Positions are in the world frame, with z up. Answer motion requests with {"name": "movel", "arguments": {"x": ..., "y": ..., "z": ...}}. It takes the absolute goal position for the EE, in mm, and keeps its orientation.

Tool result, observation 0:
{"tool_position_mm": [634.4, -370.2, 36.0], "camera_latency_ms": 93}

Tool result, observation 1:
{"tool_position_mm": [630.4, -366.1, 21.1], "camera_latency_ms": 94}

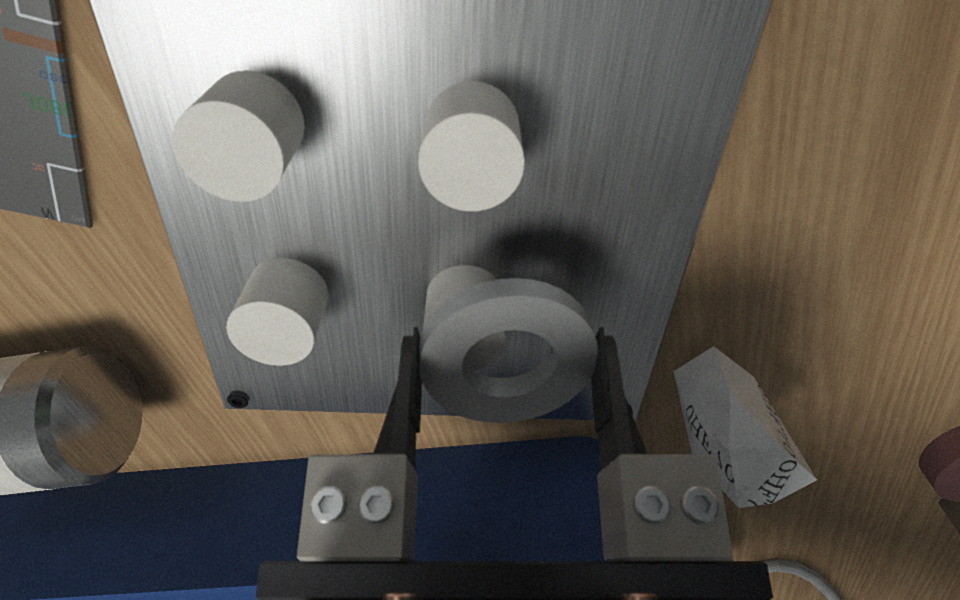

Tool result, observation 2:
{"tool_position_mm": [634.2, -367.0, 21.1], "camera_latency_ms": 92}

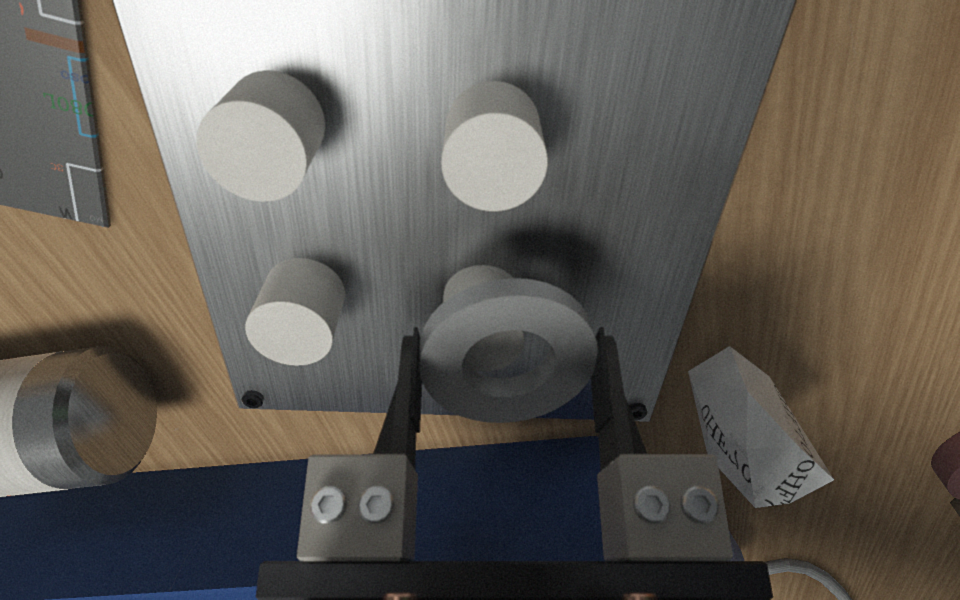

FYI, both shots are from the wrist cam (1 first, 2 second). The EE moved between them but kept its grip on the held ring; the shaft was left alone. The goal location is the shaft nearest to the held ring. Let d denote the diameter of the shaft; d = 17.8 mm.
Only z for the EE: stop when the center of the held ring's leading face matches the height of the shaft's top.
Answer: {"name": "movel", "arguments": {"x": 634.2, "y": -367.0, "z": 19.5}}
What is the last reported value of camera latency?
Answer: 92 ms
